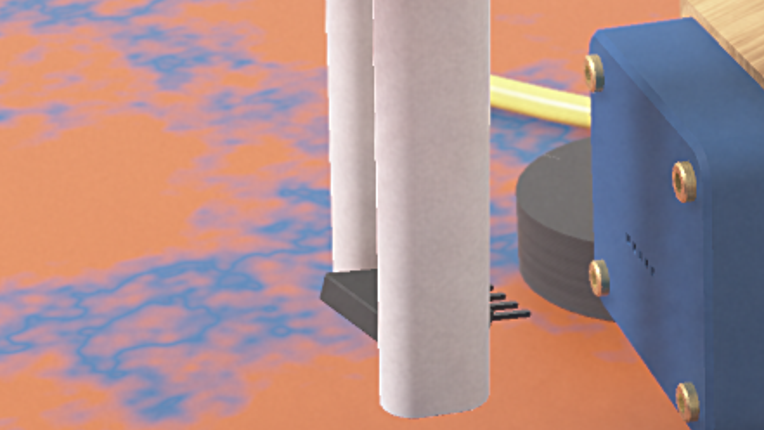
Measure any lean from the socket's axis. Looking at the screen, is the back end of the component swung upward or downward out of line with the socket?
upward
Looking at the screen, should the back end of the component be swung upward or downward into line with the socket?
downward
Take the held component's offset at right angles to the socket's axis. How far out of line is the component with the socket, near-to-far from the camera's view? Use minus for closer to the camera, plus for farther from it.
-2 mm
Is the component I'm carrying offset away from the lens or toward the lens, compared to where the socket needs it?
It's offset toward the lens.
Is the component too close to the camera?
Yes.
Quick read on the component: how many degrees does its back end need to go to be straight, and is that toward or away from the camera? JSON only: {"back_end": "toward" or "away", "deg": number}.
{"back_end": "away", "deg": 29}
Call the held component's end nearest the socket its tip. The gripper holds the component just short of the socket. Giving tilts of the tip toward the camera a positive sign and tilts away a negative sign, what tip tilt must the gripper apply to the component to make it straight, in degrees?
+29°
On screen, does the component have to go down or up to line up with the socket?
Up
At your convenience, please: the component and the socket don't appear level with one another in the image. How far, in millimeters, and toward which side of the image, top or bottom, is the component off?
Toward the bottom, 2 mm
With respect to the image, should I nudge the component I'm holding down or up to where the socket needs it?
up
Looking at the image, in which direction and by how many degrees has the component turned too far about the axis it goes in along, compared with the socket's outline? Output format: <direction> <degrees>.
clockwise 4
